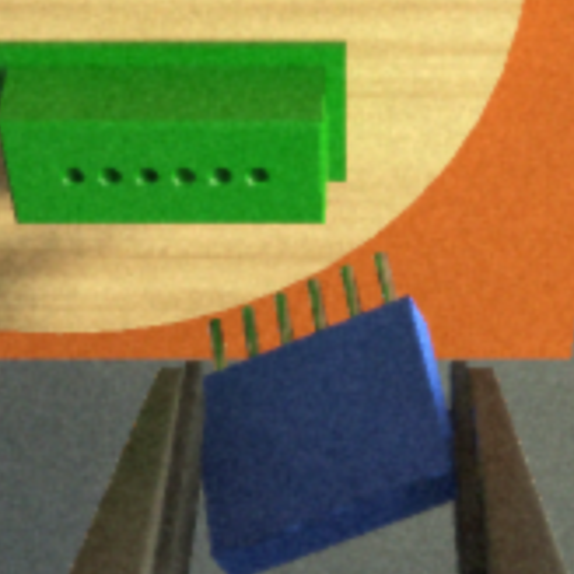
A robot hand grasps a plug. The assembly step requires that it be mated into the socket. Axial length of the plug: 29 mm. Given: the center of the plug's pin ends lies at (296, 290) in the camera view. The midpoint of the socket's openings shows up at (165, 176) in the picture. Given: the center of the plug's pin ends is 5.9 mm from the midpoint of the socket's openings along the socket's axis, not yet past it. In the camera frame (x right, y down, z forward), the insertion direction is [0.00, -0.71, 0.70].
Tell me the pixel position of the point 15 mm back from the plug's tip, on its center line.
(318, 406)
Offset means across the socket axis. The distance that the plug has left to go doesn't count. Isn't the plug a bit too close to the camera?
No
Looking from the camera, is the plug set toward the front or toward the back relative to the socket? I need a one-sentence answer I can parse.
It is set toward the back.
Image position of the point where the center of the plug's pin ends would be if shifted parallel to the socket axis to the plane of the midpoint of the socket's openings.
(298, 248)
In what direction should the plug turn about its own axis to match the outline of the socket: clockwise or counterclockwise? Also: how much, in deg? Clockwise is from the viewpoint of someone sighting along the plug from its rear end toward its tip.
22.3 deg clockwise
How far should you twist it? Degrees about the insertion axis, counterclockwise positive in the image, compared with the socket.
-22.3
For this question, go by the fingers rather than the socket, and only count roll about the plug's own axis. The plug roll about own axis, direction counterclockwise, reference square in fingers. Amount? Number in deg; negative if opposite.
22.2
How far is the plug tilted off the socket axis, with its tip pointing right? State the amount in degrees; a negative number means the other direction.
-8.8
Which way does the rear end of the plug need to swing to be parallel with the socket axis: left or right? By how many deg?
8.8 deg left
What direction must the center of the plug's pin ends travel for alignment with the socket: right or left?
left
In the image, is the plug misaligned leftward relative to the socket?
No
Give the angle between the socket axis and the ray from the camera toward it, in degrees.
40.8
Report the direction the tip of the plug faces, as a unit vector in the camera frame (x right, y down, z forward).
[-0.15, -0.71, 0.68]
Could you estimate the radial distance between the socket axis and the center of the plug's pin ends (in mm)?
15.4
